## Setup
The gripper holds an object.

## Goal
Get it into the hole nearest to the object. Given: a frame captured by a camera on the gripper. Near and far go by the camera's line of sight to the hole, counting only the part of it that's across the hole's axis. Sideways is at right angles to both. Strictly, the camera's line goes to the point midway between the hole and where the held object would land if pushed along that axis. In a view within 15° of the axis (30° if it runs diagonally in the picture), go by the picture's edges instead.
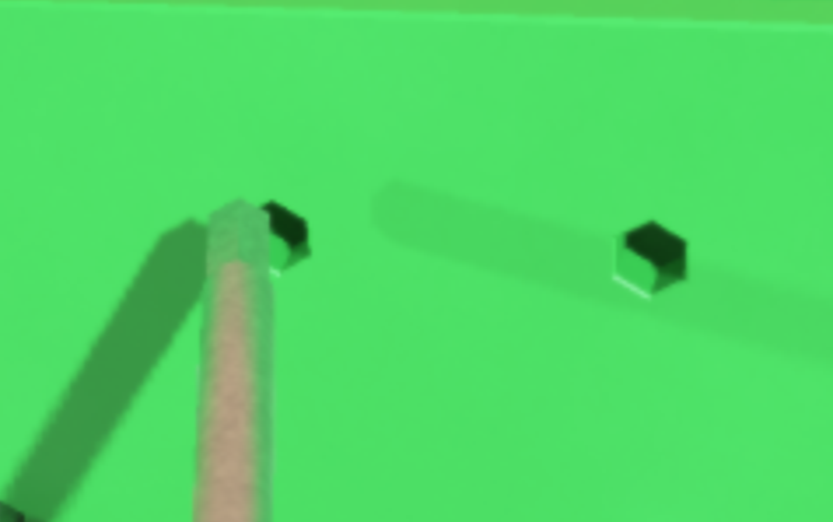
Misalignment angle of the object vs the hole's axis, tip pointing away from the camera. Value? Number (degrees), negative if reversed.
9

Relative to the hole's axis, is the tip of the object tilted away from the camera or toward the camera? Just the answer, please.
Away

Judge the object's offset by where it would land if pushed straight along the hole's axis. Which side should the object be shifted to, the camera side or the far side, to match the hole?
The far side, 5.0 mm.

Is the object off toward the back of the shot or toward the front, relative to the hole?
Toward the front

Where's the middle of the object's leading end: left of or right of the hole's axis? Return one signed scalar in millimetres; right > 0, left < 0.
-2.8

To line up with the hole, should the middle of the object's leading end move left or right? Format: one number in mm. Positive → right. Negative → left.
2.8

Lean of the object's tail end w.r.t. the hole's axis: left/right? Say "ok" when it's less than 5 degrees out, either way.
Right

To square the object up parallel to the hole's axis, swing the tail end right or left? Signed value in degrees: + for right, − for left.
-14

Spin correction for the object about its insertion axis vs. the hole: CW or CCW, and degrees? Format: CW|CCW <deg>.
CCW 5

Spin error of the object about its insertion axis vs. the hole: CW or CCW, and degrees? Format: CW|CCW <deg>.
CW 5

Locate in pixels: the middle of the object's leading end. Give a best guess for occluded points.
(239, 228)

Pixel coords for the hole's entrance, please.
(275, 238)

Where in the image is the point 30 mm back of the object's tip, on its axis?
(234, 446)

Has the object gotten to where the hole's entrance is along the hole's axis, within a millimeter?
No

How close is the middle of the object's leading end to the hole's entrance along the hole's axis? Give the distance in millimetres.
9.0 mm

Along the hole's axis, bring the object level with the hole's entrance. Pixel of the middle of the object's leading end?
(272, 171)

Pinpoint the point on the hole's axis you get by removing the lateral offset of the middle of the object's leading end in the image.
(243, 295)
